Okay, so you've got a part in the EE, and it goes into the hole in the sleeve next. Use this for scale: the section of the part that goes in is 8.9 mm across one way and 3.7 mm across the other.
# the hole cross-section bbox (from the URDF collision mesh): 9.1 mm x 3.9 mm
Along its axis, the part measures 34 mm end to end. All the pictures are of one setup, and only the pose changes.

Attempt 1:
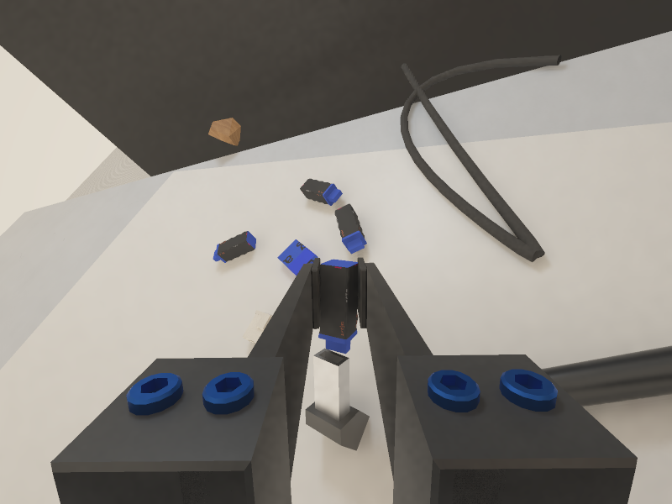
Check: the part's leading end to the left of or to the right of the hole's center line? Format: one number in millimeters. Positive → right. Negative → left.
+3
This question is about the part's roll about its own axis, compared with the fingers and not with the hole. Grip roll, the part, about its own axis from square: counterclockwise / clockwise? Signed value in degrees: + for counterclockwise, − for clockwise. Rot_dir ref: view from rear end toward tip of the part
-25
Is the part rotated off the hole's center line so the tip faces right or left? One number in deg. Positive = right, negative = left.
-2
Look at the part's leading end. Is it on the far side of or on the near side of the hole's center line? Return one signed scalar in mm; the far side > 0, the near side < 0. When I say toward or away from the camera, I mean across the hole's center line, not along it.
+4
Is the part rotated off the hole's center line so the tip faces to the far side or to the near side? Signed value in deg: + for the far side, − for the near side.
-2
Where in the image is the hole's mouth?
(331, 356)
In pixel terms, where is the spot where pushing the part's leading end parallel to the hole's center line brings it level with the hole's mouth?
(337, 351)

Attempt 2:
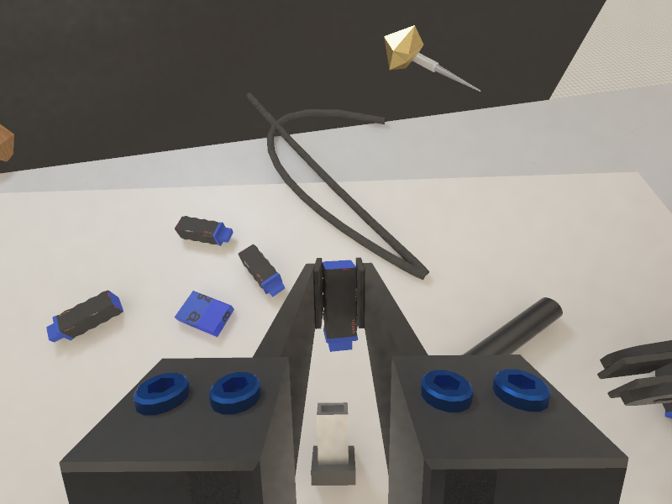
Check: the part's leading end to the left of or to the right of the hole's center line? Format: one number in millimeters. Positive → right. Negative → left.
+4
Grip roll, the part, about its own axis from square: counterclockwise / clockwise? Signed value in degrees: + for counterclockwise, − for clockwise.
+9
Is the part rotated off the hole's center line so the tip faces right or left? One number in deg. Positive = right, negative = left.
0
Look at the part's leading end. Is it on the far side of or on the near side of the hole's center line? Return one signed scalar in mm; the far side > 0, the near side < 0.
+5
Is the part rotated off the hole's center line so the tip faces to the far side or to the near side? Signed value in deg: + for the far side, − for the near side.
+1
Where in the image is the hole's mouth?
(332, 408)
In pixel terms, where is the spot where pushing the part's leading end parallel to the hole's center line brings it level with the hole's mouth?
(341, 400)

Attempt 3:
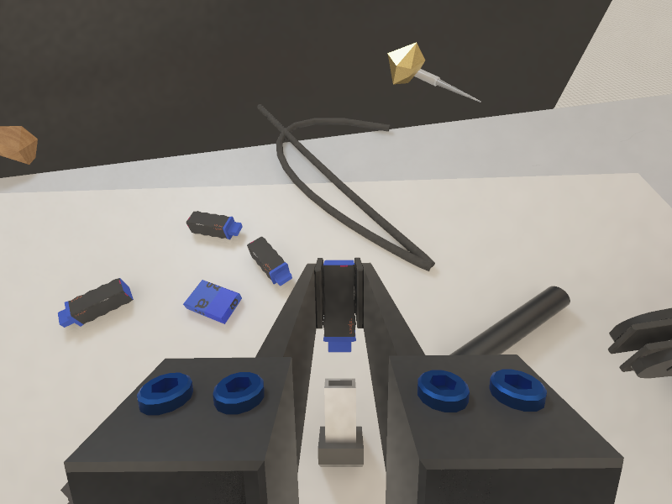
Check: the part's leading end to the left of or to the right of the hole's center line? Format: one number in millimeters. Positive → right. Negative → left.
0
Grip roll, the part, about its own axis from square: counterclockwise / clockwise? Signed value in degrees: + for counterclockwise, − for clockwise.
-1
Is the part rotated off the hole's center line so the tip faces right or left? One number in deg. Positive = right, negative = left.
0
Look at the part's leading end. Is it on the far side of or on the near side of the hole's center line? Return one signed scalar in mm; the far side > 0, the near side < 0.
0
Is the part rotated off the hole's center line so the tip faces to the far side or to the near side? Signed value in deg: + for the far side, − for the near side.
0
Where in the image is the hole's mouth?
(340, 383)
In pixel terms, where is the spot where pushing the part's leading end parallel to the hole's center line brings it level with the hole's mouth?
(340, 382)

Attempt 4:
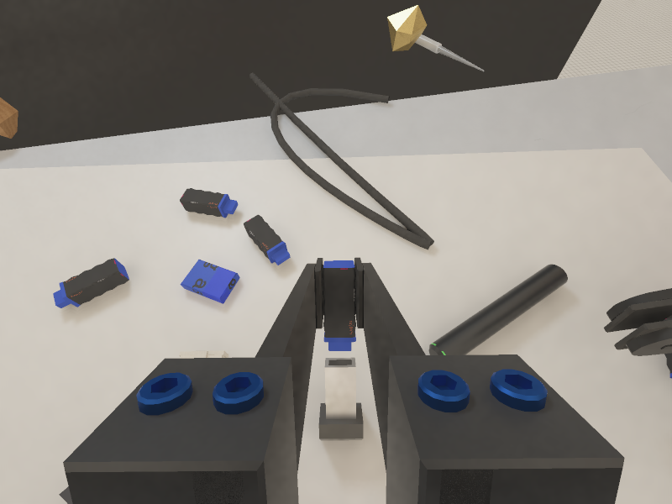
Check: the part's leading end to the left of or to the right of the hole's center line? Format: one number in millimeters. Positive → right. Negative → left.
0
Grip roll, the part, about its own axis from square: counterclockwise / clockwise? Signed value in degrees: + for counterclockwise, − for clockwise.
0
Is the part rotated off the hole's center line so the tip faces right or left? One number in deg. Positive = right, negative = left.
0
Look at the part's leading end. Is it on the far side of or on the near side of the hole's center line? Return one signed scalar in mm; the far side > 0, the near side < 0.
0
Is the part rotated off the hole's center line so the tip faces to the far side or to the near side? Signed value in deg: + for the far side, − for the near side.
0
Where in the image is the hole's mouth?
(340, 362)
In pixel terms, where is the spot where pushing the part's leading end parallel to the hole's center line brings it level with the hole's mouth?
(340, 362)

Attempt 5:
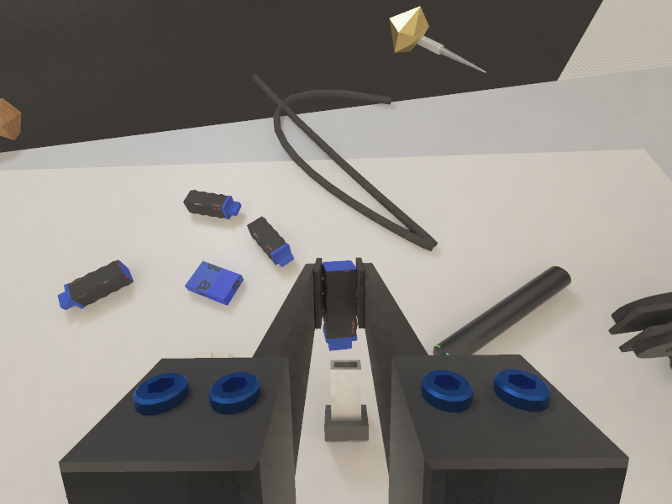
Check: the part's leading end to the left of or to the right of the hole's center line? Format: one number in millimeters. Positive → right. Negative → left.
-2
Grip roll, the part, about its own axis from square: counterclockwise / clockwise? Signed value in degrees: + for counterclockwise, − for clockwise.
+10
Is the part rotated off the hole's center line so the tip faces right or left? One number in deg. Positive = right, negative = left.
0
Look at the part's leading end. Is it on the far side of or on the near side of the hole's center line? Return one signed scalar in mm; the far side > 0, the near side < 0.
+1
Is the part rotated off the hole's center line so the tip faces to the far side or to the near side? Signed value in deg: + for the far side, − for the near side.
+4
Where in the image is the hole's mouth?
(345, 364)
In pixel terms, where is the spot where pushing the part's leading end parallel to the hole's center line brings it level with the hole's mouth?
(339, 362)

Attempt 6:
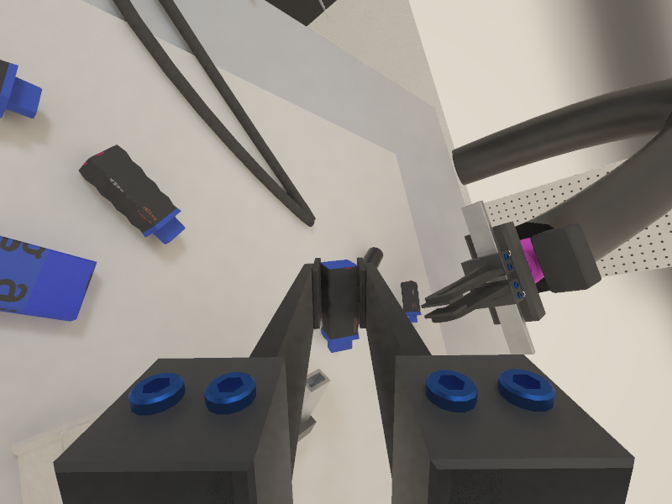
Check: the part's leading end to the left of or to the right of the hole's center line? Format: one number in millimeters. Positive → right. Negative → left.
+2
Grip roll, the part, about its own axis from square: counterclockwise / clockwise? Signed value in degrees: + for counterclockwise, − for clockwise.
+20
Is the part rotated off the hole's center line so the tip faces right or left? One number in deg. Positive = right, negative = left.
+27
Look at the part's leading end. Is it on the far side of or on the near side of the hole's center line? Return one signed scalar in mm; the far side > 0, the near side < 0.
+7
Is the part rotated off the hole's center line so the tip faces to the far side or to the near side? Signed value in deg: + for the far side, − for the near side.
0
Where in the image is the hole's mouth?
(315, 379)
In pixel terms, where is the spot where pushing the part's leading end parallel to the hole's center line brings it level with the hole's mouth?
(326, 373)

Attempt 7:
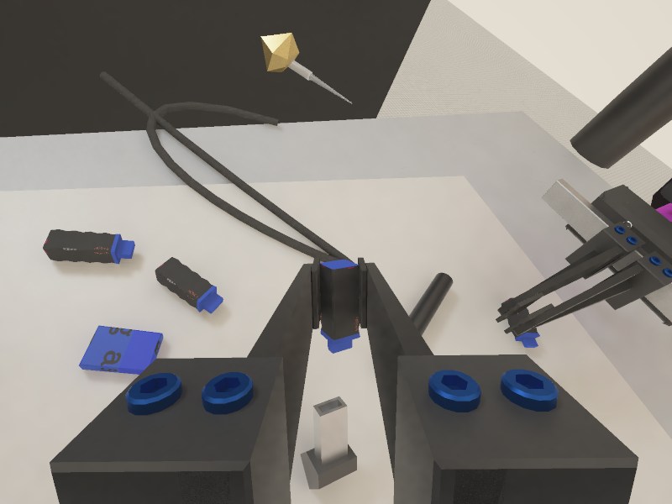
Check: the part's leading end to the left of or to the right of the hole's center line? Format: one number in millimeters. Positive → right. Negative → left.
+4
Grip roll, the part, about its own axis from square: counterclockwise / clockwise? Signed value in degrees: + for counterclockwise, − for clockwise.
+30
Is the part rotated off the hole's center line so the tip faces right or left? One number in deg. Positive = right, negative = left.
0
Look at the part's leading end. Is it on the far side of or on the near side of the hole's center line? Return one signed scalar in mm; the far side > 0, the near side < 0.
+2
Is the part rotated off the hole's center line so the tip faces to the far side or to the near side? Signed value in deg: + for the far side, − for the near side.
0
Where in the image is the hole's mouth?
(330, 405)
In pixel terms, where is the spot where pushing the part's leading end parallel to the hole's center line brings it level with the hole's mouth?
(340, 401)

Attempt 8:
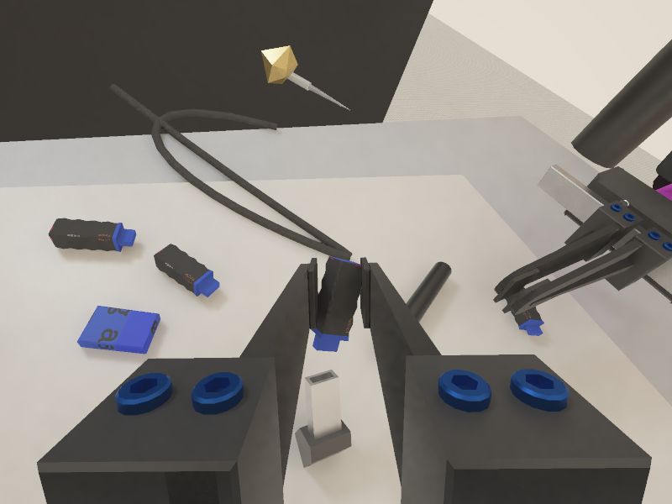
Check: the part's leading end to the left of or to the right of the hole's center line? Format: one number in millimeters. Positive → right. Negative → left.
+2
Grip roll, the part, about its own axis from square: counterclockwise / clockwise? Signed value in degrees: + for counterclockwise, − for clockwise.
+28
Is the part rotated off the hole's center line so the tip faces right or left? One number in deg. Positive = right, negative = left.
-18
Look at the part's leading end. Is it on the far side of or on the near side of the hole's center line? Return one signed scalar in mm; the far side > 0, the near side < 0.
-5
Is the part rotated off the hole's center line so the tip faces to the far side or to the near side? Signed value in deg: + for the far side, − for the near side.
-6
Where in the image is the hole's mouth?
(321, 377)
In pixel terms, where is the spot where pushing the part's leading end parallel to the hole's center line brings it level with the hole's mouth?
(326, 383)
